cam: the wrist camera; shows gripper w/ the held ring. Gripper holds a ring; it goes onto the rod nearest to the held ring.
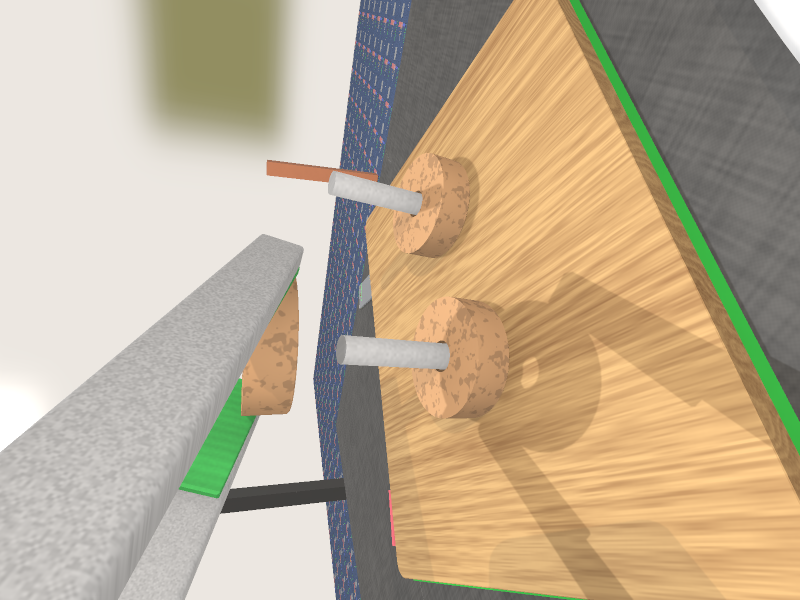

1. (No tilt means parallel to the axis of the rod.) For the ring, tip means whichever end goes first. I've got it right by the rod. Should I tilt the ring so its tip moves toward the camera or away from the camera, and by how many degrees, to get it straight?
Tip away from the camera, 7.1°

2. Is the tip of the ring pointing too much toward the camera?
Yes

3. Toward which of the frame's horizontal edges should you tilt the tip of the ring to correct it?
Toward the bottom edge

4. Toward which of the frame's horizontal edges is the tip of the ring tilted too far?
Toward the top edge

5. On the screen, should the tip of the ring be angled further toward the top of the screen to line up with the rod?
No

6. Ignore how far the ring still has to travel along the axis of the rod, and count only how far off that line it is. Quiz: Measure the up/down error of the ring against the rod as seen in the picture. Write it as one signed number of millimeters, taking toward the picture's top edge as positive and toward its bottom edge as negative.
+1.2 mm

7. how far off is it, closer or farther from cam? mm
farther, 1.7 mm
